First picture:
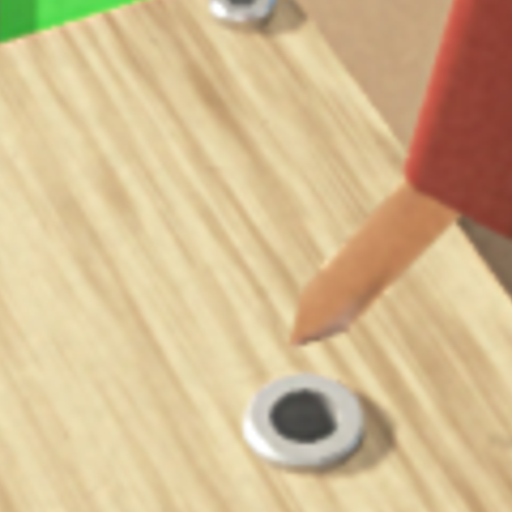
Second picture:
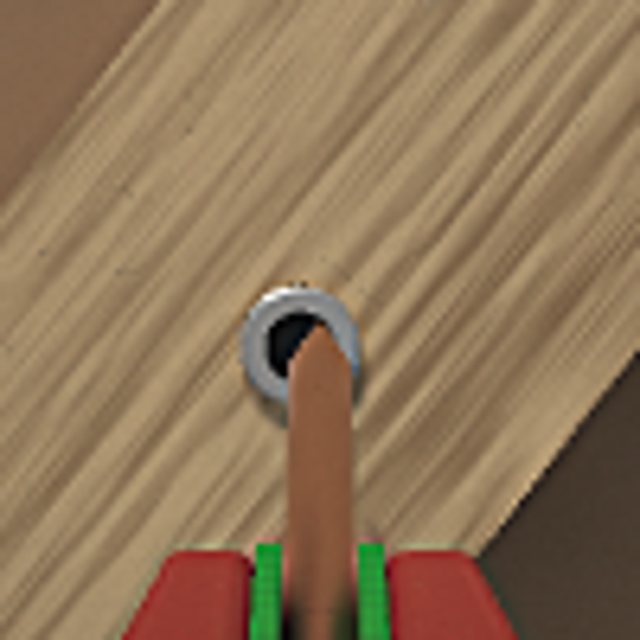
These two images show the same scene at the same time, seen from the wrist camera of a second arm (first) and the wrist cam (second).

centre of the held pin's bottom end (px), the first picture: (292, 344)
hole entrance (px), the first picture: (305, 416)
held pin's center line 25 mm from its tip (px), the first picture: (415, 214)
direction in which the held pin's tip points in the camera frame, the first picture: [-0.41, 0.30, 0.86]
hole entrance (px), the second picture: (300, 347)
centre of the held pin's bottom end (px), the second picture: (320, 327)
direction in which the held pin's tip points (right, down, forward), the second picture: [0.00, -0.52, 0.85]
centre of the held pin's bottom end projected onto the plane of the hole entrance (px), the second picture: (312, 326)
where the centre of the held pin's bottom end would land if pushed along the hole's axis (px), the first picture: (292, 401)
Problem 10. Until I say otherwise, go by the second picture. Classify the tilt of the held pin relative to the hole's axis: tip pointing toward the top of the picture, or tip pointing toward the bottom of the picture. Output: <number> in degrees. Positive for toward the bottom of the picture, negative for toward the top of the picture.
-27
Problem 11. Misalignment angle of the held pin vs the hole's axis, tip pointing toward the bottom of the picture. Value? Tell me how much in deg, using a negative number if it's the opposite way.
-27
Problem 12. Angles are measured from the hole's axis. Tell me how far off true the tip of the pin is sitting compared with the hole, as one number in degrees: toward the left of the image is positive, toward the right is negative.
-4°
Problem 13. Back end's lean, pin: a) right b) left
b
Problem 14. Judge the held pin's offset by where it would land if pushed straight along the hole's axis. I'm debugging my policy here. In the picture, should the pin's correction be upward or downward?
Downward
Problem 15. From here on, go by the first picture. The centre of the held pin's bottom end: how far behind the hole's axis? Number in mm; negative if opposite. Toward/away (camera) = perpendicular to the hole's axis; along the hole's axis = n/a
+2
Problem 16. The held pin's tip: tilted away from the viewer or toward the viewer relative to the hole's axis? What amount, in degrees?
away, 16°
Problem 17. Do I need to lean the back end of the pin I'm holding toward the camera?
No.
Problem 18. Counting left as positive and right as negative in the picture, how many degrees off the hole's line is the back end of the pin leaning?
-22°
